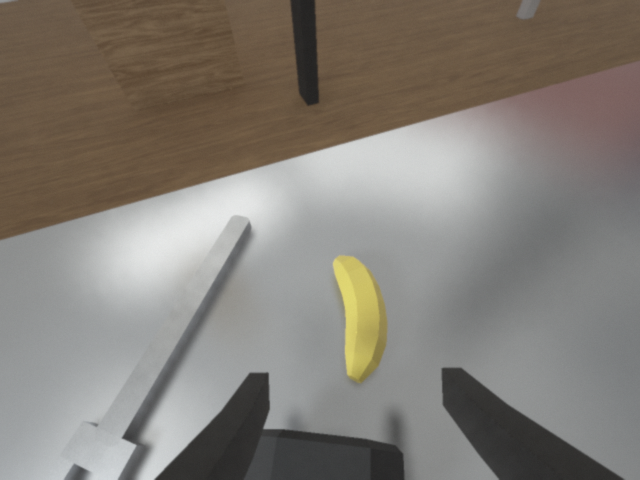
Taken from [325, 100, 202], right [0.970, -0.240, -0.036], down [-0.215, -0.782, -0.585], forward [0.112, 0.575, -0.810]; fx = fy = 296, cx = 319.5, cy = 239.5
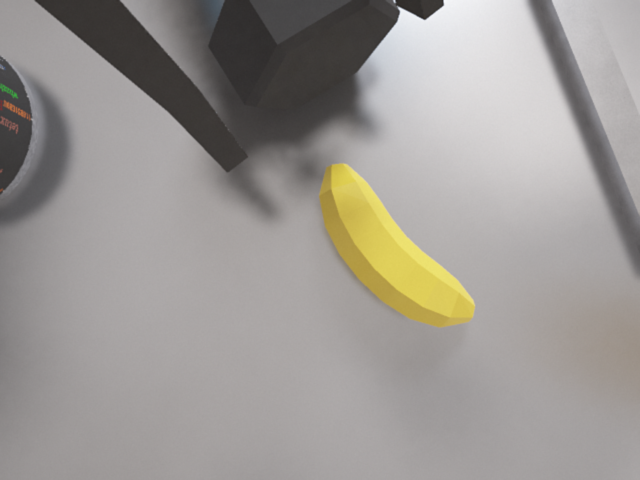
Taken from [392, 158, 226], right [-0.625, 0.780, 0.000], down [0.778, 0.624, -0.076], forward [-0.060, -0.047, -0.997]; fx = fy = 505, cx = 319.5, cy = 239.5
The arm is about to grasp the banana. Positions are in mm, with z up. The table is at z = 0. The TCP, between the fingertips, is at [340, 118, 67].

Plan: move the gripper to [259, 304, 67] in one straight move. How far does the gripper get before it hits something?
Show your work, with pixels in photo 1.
Path of the gripper's tip: [355, 389] to [173, 151]
Height above the table: 67 mm to 67 mm
Nothing is in the way.
Answer: All the way

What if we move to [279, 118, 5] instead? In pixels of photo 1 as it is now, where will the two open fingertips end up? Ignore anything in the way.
[181, 439] and [307, 436]

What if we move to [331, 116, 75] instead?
[244, 401] and [431, 397]

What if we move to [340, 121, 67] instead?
[268, 385] and [439, 381]

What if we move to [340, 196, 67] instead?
[249, 243] and [375, 238]
